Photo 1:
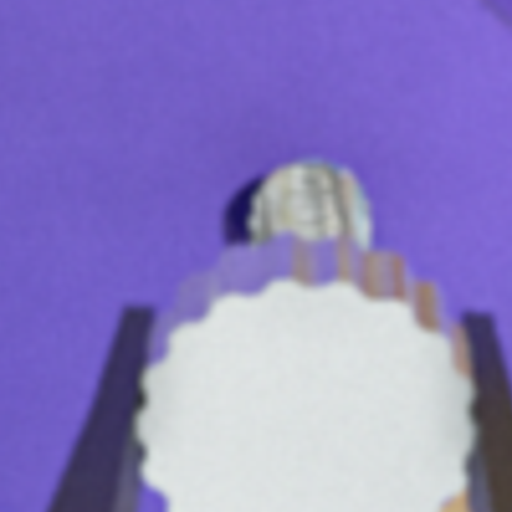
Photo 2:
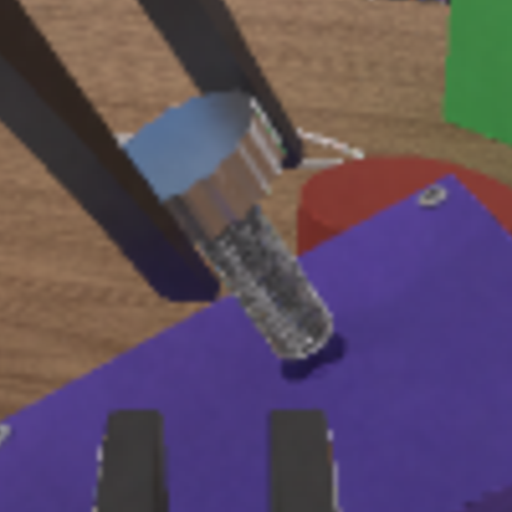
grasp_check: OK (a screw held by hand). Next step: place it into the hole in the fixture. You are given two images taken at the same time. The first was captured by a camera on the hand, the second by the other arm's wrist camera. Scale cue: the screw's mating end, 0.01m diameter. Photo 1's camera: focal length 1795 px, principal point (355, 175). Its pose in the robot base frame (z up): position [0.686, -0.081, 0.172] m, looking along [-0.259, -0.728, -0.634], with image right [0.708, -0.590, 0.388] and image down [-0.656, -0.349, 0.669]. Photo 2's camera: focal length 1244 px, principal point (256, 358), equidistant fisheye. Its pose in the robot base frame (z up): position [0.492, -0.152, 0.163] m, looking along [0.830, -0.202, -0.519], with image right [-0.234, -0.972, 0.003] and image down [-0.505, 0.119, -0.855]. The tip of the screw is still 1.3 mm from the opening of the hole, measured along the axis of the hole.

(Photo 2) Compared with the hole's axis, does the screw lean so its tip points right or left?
Right
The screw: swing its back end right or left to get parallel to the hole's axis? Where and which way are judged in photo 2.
Right
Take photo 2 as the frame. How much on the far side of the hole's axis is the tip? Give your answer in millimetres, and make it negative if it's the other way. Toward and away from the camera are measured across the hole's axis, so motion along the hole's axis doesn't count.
3.6
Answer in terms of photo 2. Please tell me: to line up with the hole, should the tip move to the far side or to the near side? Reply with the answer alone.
Near side
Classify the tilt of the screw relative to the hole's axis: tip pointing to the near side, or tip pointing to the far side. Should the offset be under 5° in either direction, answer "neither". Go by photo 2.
neither
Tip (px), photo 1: (311, 208)
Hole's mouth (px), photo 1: (279, 225)
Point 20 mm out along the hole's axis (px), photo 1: (292, 344)
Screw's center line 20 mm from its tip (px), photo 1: (309, 319)
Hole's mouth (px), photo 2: (312, 357)
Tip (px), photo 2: (305, 336)
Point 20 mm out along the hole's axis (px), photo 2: (253, 249)
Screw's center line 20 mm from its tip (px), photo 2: (236, 237)
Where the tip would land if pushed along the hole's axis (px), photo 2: (308, 343)
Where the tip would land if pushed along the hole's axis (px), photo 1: (310, 201)
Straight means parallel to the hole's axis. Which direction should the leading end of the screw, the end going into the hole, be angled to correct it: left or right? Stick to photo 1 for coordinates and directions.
left
